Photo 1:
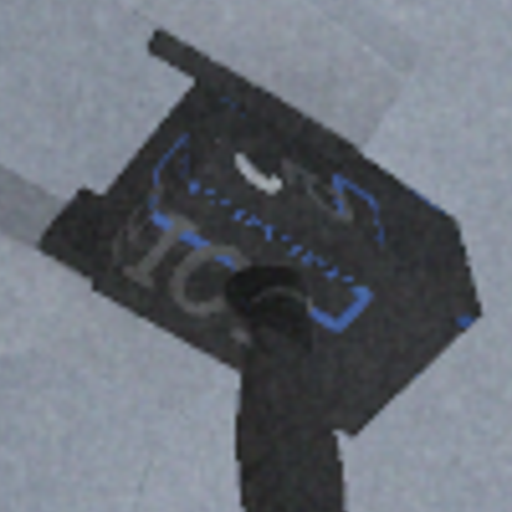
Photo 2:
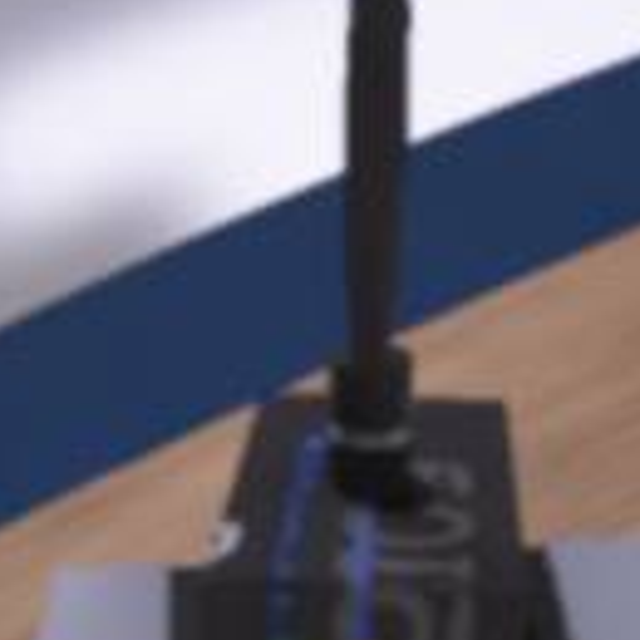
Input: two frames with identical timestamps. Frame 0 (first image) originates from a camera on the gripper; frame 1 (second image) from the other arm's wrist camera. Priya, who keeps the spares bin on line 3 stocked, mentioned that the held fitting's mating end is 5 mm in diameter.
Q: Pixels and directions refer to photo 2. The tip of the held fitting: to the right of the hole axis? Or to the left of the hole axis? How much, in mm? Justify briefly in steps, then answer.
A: Tip at (368, 484), hole at (392, 494)
Gap along the axis ≈ 0.1 mm
Pushed straight in, it lands at (368, 486)
Its miss has a component of 24.6 px to the left
Scale that way ≈ 16.41 px/mm
Offset = 24.6 / 16.41 = 1.5 mm
Answer: 1.5 mm left
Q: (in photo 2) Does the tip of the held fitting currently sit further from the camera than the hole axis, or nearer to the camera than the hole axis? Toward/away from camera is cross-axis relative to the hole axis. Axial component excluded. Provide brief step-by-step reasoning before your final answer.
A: Photo 2: tip at (368, 484), hole at (392, 494)
Photo 1: tip at (276, 289), hole at (255, 294)
Let g be the gap along the axis, d the offset away from photo 2's camera, and s the offset to the right in photo 2
s ≈ -1.5 mm
In photo 2 it looks 0.6 mm out along the axis: 0.91 g + 0.42 d = 0.6
In photo 1 it looks 1.7 mm across the axis (right is positive): 0.78 d - 0.63 s = 1.7
Solving: g = 0.2 mm, d = 1.0 mm
Answer: Further
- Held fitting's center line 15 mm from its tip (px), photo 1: (285, 399)
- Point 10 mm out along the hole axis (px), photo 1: (260, 365)
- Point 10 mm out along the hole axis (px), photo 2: (397, 337)
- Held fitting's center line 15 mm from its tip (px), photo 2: (374, 246)
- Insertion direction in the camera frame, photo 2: [-0.02, 0.86, 0.50]
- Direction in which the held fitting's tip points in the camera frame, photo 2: [-0.02, 0.86, 0.50]
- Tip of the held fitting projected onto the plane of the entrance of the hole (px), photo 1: (276, 288)
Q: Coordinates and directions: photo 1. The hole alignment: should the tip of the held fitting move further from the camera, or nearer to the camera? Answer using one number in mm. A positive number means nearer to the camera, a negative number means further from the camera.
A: -0.5
